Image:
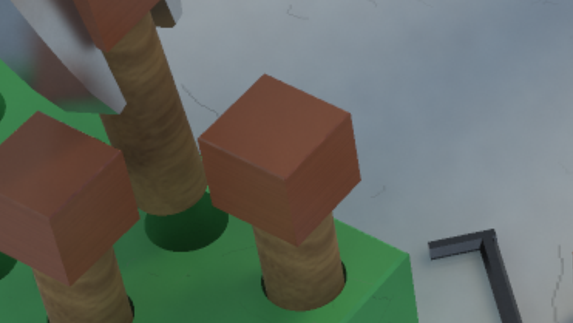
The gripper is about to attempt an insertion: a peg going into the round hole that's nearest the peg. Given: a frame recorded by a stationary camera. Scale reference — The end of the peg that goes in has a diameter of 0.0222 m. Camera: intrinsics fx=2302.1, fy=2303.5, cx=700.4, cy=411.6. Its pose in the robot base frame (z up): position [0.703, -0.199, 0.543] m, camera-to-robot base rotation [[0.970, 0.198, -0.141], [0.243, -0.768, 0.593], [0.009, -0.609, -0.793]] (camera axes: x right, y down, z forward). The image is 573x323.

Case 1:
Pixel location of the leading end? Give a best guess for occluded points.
(171, 190)
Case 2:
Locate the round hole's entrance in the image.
(186, 220)
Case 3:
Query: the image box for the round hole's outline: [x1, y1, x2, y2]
[144, 190, 228, 251]
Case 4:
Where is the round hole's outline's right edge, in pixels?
(228, 211)
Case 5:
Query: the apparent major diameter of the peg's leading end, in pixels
64 px
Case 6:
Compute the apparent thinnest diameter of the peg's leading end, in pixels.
45 px
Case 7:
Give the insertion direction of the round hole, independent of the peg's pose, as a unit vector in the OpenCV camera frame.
[-0.01, 0.61, 0.79]
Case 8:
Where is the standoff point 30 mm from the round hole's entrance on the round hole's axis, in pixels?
(168, 148)
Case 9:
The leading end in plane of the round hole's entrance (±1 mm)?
no
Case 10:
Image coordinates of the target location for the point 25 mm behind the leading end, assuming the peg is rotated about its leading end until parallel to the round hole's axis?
(155, 129)
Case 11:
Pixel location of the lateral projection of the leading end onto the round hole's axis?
(181, 198)
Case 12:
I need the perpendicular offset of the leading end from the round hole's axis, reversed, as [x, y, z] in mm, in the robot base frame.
[3.9, -2.0, 0.0]
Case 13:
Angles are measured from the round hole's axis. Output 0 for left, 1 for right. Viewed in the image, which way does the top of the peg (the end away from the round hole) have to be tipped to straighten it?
1
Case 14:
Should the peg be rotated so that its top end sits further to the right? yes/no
yes
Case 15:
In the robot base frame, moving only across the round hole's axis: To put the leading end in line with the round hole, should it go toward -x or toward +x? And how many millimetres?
+x, 3.9 mm
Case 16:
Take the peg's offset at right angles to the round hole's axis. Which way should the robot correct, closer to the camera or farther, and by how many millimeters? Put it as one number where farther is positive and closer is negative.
-3.8 mm
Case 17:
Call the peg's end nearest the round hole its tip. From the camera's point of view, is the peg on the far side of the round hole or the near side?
The far side
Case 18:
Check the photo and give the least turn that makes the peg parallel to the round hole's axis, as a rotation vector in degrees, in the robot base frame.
[-2, 4, 0]
